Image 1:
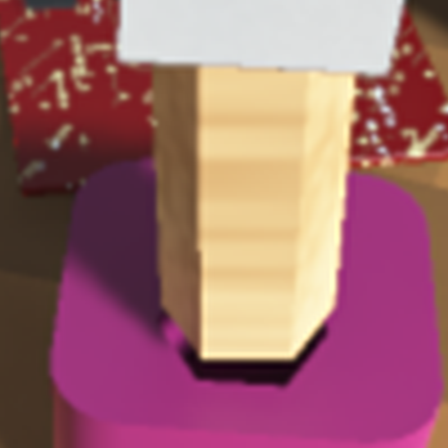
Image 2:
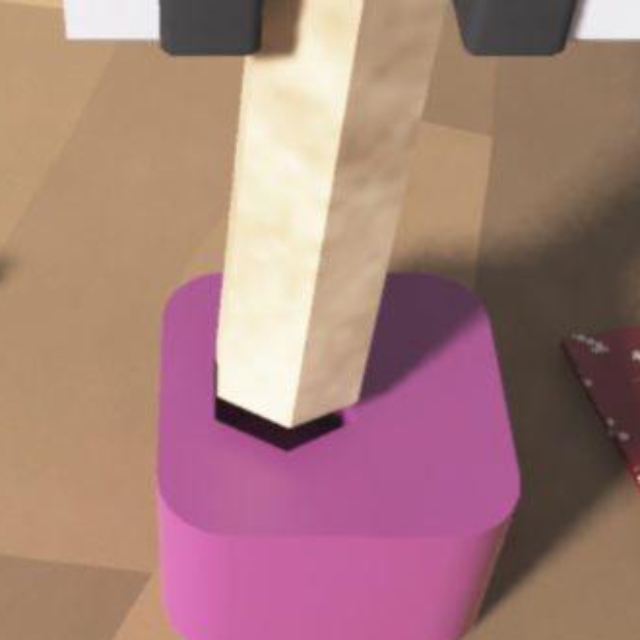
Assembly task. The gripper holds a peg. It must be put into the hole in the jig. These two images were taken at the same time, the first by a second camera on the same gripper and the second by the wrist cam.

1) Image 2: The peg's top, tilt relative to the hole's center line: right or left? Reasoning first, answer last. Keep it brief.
Bottom at [285, 371]
30 mm back along its center line: [327, 107]
If it were straight, that would be at [306, 123]
The difference has a component of 20.5 px right
At about 12.22 px/mm, that's 20.5 / 12.22 = 1.7 mm
Its top leans asin(1.7 / 30) = 3° that way, so its bottom points left
So: right

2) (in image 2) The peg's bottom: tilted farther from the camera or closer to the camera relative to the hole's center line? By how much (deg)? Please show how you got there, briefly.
If it were straight, the peg would be seen about 43° from end-on
It's seen about 47° from end-on
Its top leans 47 - 43 = 4° farther from the camera, so its bottom points closer to the camera
So: 4 deg closer

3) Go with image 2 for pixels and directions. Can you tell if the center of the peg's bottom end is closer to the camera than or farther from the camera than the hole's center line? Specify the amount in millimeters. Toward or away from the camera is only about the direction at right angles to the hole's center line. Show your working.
Image 2: bottom at [285, 371], hole at [284, 389]
Image 1: bottom at [246, 304], hole at [242, 325]
Let g be the gap along the axis, d the offset away from image 2's camera, and s the offset to the right in image 2
s ≈ 0.0 mm
In image 2 it looks 1.9 mm out along the axis: 0.66 g + 0.75 d = 1.9
In image 1 it looks 0.1 mm across the axis (right is positive): -1.0 d + 0.02 s = 0.1
Solving: g = 3.0 mm, d = -0.1 mm
So: 0.1 mm closer
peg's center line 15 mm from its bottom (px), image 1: [250, 176]
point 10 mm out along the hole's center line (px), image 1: [253, 250]
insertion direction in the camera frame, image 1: [0.00, 0.62, 0.79]
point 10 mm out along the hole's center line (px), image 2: [289, 321]
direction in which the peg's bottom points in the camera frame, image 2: [-0.06, 0.67, 0.74]
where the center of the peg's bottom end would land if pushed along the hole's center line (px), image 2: [284, 390]
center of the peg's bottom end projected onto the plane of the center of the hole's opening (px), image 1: [243, 325]
